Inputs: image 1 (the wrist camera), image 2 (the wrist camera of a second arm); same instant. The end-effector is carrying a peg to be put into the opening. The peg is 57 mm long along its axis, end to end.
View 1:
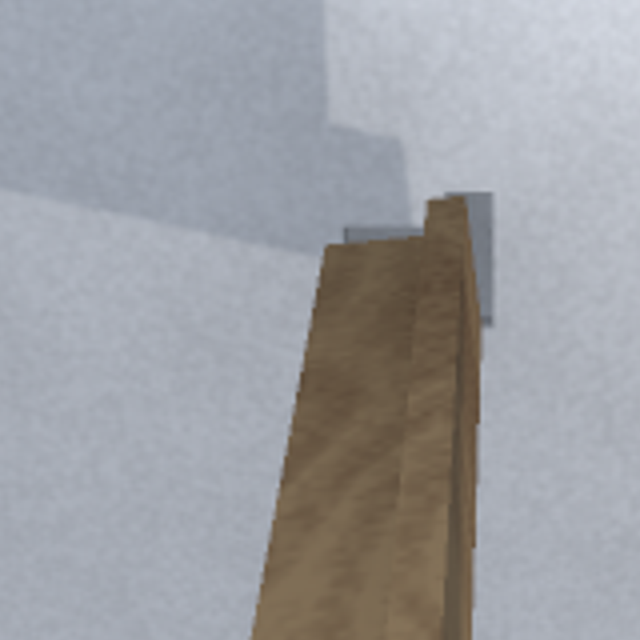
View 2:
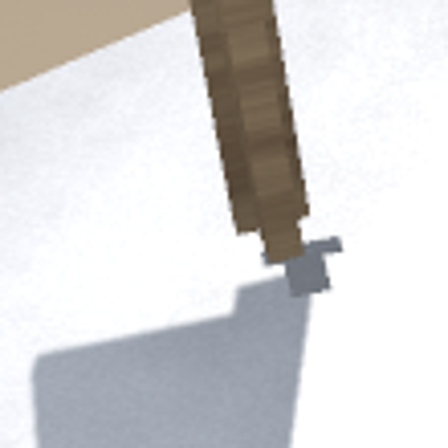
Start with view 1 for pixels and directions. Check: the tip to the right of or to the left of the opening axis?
Left

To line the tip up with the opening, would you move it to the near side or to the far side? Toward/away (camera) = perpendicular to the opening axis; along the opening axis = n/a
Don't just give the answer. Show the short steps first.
View 1: tip at [401, 266], opening at [418, 261]
View 2: tip at [279, 238], opening at [305, 268]
Let g be the gap along the axis, d the offset away from view 1's camera, and s the offset to the right in view 1
s ≈ -1.0 mm
In view 1 it looks 0.4 mm out along the axis: 0.43 g + 0.9 d + 0.01 s = 0.4
In view 2 it looks 4.1 mm out along the axis: 0.76 g - 0.05 d + 0.65 s = 4.1
Solving: g = 6.1 mm, d = -2.5 mm
=> Far side

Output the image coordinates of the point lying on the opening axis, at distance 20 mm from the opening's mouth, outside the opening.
[403, 411]

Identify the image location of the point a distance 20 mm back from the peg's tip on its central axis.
[384, 425]

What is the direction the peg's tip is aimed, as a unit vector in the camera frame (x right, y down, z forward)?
[-0.01, -0.36, 0.93]

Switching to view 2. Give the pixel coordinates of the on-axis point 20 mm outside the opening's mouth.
[283, 140]

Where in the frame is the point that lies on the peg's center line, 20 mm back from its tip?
[254, 107]

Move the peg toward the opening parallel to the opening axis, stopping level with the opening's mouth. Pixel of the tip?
[286, 276]

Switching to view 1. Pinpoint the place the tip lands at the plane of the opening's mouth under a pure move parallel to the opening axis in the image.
[406, 226]

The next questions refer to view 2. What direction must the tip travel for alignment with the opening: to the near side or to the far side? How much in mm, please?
0.8 mm to the far side
